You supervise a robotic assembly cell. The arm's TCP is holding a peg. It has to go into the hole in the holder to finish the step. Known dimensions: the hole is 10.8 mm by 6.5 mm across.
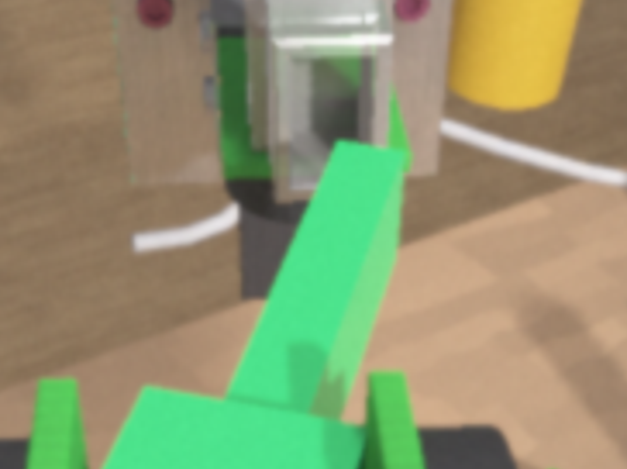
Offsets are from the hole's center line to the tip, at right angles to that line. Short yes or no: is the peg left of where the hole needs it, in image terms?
No
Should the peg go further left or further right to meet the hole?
left
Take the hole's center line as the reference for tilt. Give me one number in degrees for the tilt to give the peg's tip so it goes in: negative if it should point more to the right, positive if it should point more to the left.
+18°
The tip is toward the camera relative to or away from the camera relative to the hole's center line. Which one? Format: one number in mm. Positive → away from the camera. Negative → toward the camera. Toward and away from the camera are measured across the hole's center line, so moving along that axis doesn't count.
2.7
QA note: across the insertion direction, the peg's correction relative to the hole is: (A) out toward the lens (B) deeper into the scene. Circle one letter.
A
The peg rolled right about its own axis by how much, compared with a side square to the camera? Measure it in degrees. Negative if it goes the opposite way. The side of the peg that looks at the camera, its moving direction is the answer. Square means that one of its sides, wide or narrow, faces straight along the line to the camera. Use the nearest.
-16
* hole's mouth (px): [331, 124]
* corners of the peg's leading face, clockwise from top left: [337, 141], [405, 150], [396, 258], [333, 248]
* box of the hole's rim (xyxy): [291, 57, 374, 187]
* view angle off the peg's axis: 33 deg
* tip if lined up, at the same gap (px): [340, 175]
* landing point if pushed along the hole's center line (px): [357, 150]
